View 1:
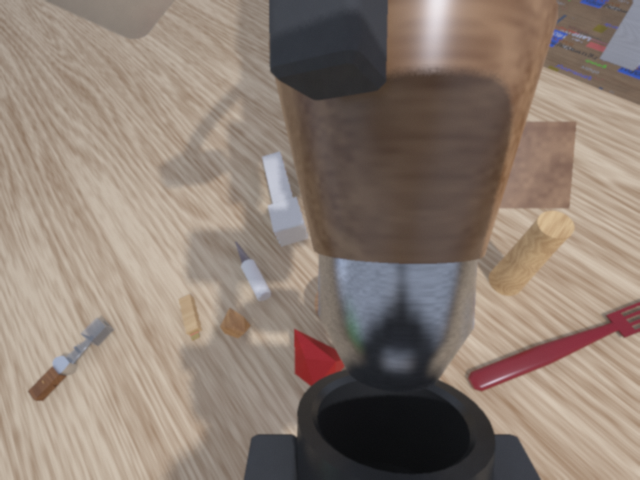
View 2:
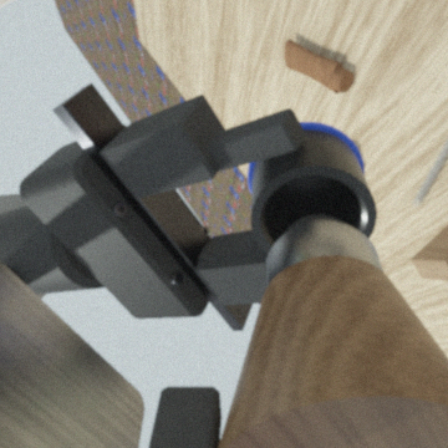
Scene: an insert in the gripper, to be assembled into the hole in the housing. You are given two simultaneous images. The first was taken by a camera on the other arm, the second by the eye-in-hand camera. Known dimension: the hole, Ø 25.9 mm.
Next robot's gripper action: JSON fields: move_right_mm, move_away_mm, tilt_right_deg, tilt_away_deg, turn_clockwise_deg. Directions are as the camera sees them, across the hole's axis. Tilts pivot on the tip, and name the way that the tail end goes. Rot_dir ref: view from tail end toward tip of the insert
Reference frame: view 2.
{"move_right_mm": 0.0, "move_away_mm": 0.0, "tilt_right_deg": 0, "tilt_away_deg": 0, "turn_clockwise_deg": 0}
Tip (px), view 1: (391, 366)
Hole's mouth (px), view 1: (390, 411)
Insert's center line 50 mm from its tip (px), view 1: (398, 65)
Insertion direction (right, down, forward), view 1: [0.00, 0.99, 0.11]
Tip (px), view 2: (317, 241)
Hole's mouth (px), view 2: (313, 220)
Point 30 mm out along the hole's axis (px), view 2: (329, 312)
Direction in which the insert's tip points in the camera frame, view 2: [0.01, -0.46, 0.89]
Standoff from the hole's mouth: 8.3 mm
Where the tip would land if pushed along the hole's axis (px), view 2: (313, 220)
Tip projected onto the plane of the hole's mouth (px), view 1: (390, 411)
